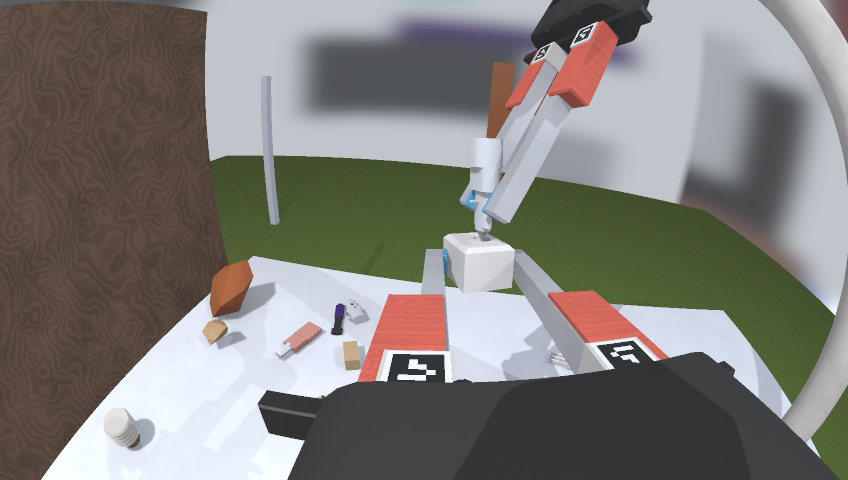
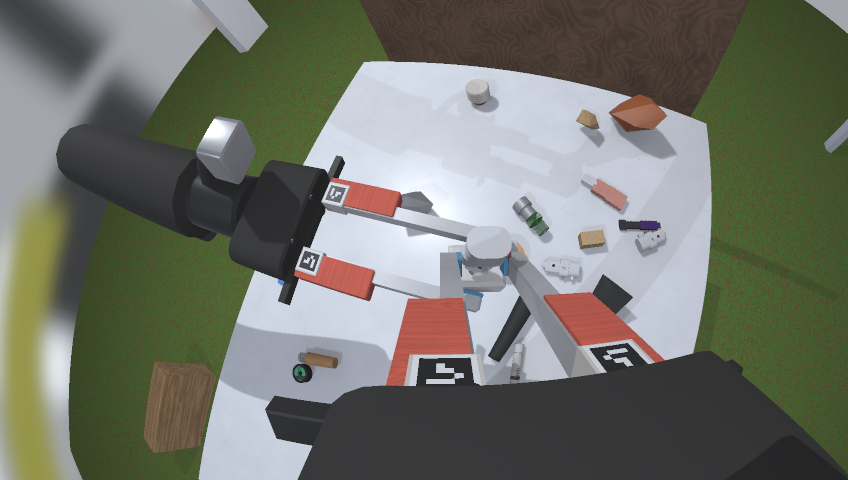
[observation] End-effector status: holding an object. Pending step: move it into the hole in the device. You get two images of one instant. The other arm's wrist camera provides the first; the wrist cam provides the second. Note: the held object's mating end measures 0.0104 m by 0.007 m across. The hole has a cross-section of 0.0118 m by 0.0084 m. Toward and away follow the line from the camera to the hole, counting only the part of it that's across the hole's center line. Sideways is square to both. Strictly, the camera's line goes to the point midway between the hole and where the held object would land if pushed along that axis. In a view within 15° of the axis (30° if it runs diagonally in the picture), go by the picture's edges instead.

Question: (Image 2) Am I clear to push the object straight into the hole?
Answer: Yes. It's lined up and straight, so slide it straight in.
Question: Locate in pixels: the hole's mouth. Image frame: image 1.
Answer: (482, 238)
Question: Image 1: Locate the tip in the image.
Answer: (482, 235)
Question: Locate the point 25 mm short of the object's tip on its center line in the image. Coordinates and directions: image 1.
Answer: (484, 188)
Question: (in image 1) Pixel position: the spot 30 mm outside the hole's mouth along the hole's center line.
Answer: (483, 182)
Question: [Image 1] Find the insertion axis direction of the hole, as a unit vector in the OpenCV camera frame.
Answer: [0.00, 0.97, 0.25]
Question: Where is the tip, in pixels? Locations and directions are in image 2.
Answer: (478, 268)
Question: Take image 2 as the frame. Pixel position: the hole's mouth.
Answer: (477, 269)
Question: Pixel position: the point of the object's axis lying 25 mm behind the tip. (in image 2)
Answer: (482, 257)
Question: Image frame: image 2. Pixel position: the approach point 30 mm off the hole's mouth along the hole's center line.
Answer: (483, 255)
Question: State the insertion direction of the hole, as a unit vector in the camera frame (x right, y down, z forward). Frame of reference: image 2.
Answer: [0.06, 0.33, 0.94]
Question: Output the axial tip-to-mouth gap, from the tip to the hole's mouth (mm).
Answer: 2.0
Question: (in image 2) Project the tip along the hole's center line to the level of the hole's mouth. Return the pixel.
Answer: (477, 269)
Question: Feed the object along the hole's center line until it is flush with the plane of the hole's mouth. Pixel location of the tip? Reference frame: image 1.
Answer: (482, 238)
